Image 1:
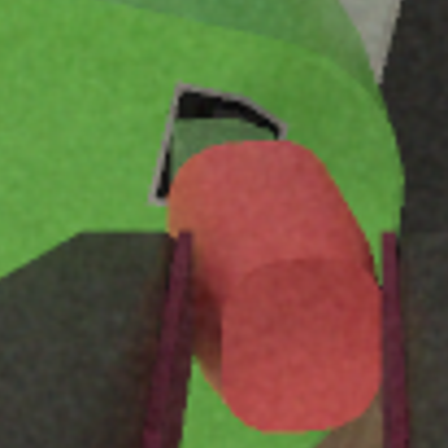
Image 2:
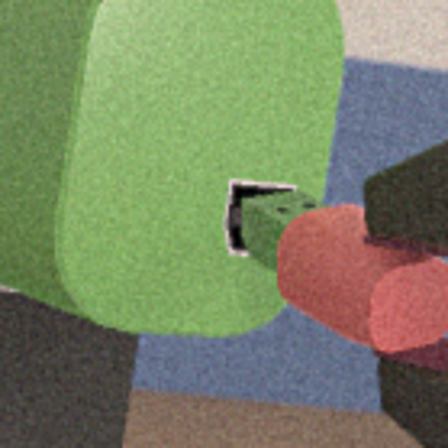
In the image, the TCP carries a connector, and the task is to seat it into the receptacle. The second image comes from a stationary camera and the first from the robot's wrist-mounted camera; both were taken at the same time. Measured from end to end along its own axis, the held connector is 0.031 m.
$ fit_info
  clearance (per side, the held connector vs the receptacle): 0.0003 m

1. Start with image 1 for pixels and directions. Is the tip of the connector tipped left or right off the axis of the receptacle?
left

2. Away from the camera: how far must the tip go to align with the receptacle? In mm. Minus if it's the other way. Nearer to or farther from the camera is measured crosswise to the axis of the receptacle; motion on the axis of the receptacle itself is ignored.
-0.1

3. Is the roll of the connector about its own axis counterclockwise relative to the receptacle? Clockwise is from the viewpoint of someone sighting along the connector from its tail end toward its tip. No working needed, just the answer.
yes

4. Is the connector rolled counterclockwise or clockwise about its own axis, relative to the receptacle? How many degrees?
14° counterclockwise

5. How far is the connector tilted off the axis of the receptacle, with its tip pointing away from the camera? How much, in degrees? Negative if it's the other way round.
-2

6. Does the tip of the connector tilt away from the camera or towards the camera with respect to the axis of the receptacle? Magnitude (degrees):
2° towards
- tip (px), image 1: (221, 169)
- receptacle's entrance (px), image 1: (220, 154)
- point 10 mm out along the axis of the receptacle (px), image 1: (225, 200)
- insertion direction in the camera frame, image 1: [-0.09, -0.25, 0.96]
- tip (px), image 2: (269, 223)
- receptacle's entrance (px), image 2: (257, 219)
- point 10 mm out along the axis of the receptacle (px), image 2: (303, 234)
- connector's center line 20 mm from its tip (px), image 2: (360, 275)
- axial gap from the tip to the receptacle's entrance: 2.8 mm
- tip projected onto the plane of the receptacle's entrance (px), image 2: (256, 219)
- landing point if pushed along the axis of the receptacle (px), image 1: (219, 156)

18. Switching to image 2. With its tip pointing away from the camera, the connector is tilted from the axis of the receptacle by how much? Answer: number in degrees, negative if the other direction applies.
-1
